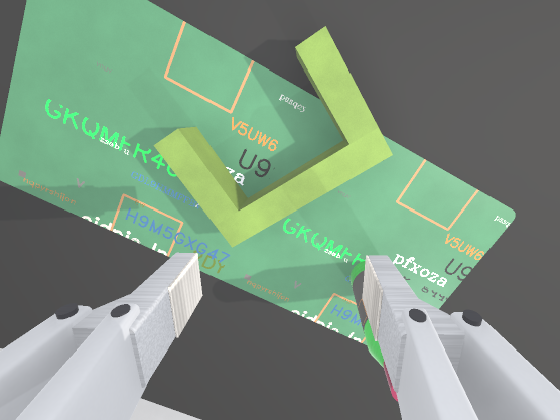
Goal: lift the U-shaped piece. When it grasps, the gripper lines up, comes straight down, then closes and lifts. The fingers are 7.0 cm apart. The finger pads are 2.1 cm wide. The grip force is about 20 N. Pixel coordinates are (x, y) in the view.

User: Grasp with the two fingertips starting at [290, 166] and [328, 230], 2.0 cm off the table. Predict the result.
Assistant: It's held firmly, and lifts cleanly.
